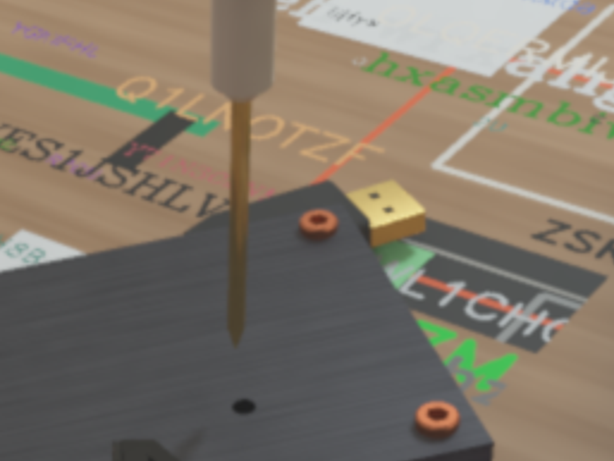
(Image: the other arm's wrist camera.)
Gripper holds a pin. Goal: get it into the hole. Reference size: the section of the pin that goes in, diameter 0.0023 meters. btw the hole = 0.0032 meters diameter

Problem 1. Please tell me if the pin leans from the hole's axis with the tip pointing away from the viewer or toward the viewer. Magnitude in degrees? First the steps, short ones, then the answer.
Tip at (235, 347)
30 mm back along its center line: (240, 149)
If it were straight, that would be at (230, 142)
The difference has a component of 7.1 px toward the viewer
At about 4.45 px/mm, that's 7.1 / 4.45 = 1.6 mm
Its top leans asin(1.6 / 30) = 3° that way, so its tip points away from the viewer
Answer: away, 3 degrees
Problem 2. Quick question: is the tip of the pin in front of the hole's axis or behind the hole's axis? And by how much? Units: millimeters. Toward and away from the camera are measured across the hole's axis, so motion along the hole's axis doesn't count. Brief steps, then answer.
Tip at (235, 347), hole at (244, 406)
Gap along the axis ≈ 8.2 mm
Pushed straight in, it lands at (236, 397)
Its miss has a component of 9.5 px away from the viewer
Scale that way ≈ 4.75 px/mm
Offset = 9.5 / 4.75 = 2.0 mm
Answer: behind, 2.0 mm
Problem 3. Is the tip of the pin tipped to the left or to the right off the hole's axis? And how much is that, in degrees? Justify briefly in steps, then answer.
Tip at (235, 347)
30 mm back along its center line: (240, 149)
If it were straight, that would be at (230, 142)
The difference has a component of 10.0 px to the right
At about 8.58 px/mm, that's 10.0 / 8.58 = 1.2 mm
Its top leans asin(1.2 / 30) = 2° that way, so its tip points to the left
Answer: left, 2 degrees
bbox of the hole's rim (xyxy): [231, 399, 256, 414]
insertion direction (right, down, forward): [0.09, 0.73, 0.68]
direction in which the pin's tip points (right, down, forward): [0.05, 0.69, 0.72]
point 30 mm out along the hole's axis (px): (239, 210)
